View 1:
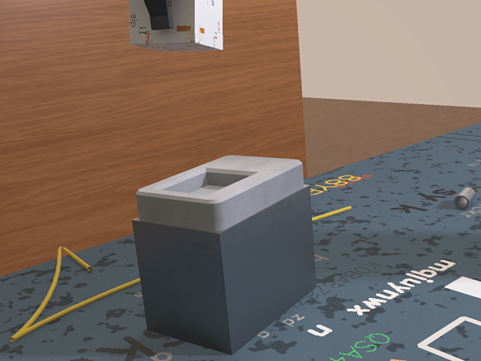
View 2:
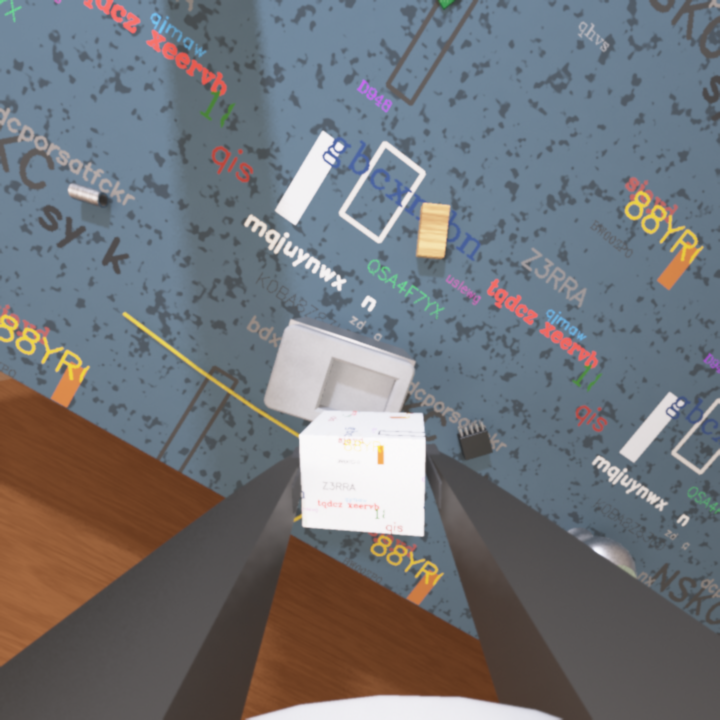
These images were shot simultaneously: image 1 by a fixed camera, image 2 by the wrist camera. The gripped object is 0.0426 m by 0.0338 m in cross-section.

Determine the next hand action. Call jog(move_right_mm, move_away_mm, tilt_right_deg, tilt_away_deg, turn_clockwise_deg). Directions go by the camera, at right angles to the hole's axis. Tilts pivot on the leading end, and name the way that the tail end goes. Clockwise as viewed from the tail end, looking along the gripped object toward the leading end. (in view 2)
jog(-7.7, -4.5, 9, 3, 19)

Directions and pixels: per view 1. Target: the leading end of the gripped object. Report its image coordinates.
[178, 47]

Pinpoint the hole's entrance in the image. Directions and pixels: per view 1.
[206, 180]

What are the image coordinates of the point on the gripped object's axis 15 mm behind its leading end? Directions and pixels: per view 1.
[178, 17]

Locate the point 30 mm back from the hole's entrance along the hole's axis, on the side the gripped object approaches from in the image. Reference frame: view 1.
[200, 126]

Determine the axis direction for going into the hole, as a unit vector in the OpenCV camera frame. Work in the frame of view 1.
[0.09, 0.96, 0.26]

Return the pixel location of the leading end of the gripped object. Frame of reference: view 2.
[372, 449]

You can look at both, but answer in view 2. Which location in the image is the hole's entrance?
[357, 394]

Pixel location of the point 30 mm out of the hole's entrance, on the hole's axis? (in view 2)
[356, 409]

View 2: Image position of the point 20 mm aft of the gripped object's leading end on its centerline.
[365, 470]

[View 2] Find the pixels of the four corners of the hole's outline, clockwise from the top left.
[333, 360], [396, 380], [379, 428], [317, 409]

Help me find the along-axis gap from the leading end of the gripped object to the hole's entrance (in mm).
72.7

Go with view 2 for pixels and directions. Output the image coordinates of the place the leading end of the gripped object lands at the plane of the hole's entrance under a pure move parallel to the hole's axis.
[368, 401]

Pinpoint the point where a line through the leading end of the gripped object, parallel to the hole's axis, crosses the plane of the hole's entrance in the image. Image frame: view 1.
[193, 184]

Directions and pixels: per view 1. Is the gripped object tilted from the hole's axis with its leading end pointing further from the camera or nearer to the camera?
nearer

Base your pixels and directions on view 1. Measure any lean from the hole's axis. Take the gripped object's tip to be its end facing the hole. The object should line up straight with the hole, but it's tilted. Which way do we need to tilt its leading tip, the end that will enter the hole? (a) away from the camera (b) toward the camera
a

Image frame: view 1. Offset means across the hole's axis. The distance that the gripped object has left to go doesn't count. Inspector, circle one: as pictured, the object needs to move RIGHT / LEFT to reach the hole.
Right

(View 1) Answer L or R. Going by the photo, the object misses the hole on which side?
L
